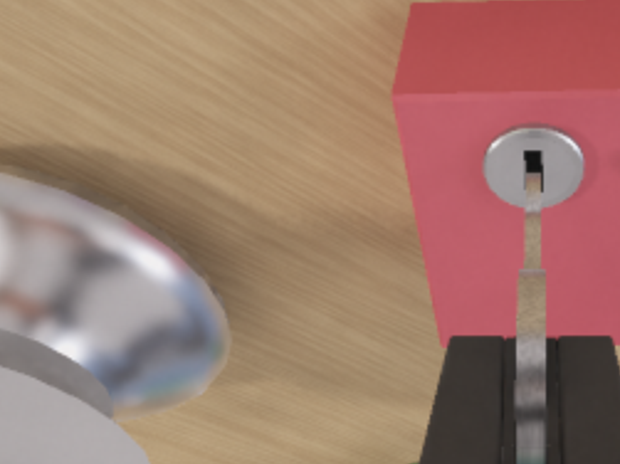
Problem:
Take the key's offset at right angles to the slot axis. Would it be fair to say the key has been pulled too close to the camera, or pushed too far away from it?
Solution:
pulled
